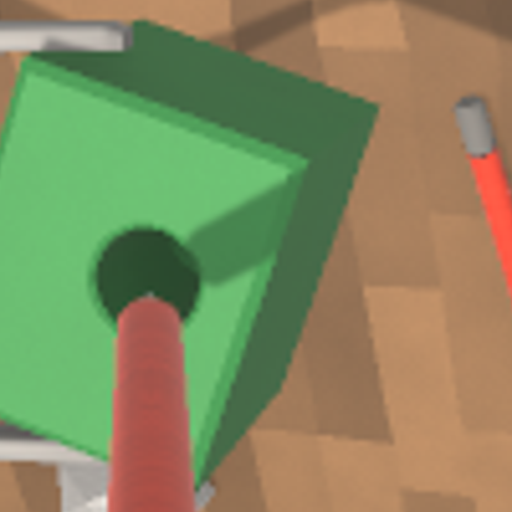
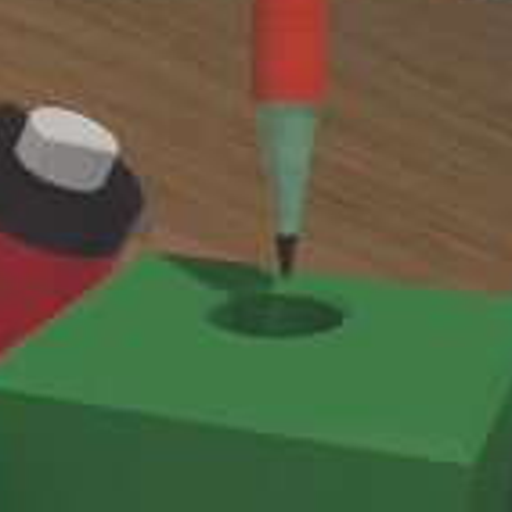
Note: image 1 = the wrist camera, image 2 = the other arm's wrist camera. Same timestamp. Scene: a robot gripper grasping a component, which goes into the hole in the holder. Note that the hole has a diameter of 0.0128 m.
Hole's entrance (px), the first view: [145, 282]
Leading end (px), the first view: [148, 295]
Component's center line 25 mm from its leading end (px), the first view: [149, 348]
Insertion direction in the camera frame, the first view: [0.33, -0.29, 0.90]
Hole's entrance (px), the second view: [275, 309]
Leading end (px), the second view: [285, 278]
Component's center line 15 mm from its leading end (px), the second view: [287, 120]
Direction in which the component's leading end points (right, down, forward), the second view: [0.00, 0.99, 0.11]
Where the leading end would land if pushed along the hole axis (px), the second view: [285, 305]
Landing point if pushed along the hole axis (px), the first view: [155, 290]

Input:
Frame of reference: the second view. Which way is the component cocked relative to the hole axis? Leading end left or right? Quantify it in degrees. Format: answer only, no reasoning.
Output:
0.0°

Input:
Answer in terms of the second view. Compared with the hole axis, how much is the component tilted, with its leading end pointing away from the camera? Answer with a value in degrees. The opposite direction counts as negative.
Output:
-16.1

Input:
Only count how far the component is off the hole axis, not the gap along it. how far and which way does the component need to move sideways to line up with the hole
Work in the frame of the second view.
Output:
1 mm left

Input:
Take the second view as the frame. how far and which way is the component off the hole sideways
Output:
1 mm right

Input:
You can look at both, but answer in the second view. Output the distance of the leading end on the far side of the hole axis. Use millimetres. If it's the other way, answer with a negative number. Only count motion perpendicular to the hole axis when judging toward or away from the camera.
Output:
1

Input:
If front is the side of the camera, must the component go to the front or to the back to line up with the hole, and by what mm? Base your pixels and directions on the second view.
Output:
To the front, 1 mm.

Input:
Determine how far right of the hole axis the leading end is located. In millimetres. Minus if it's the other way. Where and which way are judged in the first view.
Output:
1

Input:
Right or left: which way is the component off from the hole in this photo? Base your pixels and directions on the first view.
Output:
It's off to the right.

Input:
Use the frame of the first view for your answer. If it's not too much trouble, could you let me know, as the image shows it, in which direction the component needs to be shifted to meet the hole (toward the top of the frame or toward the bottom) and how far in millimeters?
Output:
Toward the top of the frame, 1 mm

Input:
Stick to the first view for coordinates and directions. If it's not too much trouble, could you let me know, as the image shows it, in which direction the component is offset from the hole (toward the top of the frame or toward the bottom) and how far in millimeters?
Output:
Toward the bottom of the frame, 1 mm

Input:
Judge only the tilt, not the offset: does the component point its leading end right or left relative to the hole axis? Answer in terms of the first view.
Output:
Left

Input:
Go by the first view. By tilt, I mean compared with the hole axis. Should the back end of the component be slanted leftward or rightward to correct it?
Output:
It should be slanted leftward.
